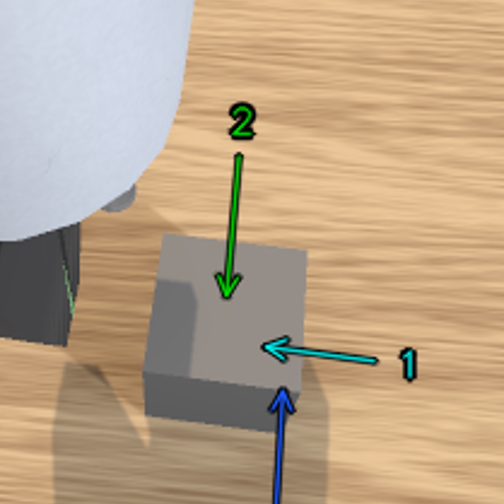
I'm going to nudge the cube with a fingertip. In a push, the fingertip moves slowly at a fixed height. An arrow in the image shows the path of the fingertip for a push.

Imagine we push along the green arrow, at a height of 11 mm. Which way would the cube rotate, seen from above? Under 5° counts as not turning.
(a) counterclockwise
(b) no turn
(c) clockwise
b
